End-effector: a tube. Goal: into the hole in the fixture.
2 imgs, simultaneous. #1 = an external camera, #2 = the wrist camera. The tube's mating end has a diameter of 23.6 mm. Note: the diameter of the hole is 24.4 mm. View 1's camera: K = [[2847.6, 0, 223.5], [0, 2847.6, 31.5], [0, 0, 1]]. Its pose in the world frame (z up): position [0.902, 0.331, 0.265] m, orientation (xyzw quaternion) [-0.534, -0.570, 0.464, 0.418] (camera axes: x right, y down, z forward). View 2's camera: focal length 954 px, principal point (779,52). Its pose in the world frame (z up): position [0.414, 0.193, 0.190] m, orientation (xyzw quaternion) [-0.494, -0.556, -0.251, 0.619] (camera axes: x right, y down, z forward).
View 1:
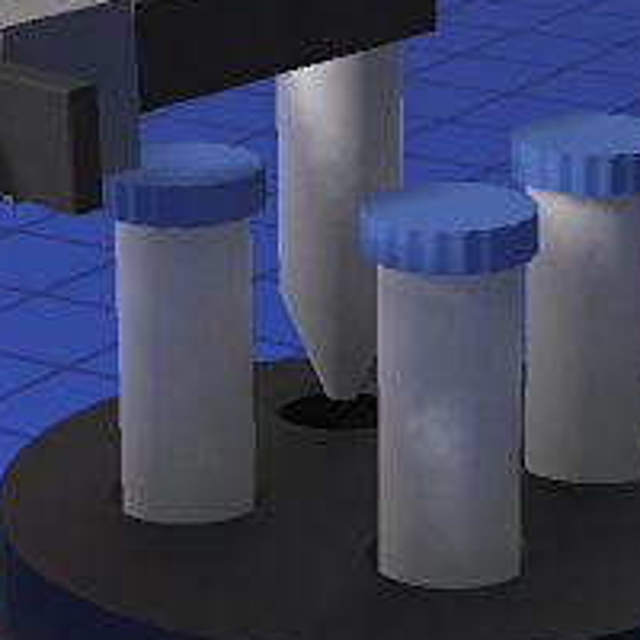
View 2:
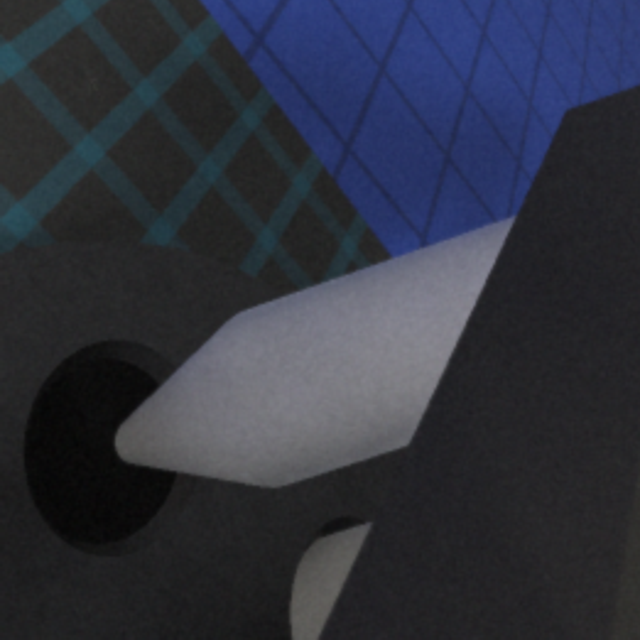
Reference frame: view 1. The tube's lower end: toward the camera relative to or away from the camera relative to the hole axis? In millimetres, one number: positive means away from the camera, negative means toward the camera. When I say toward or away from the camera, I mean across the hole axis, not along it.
-0.2

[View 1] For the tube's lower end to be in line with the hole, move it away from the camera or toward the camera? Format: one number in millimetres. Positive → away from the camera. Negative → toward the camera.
0.2
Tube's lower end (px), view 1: (341,394)
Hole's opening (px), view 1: (341,403)
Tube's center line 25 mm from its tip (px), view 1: (341,271)
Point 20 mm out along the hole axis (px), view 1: (340,305)
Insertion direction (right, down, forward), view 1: [0.02, 0.98, 0.22]
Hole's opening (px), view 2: (121,443)
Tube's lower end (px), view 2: (133,440)
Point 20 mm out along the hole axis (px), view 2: (249,400)
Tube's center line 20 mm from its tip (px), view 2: (262,397)
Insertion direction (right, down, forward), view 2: [-0.94, 0.33, 0.11]
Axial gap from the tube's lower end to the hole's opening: 2.0 mm
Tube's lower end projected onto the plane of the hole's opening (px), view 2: (121,444)
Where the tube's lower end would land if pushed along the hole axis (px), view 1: (342,404)
